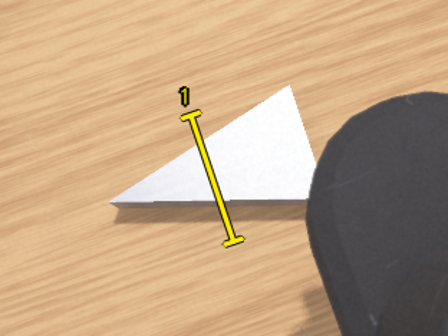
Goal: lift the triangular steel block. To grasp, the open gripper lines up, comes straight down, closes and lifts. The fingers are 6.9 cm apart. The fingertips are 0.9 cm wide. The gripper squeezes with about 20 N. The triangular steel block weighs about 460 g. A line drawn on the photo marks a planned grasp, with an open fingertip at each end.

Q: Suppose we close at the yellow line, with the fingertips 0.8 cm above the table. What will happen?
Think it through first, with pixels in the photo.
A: Open fingertips: (190, 115) and (233, 241)
Way in: clear.
The fingers overlap it by 1.1 cm from their tips.
Width at the pads: 3.1 cm
Once gripped, the pads press on it about 15° from head-on.
Weight: about 460 g
Center of mass: (243, 165), 1.7 cm horizontally from the middle of where it's gripped
The pads can hold that.
Answer: It's held firmly, and lifts cleanly.
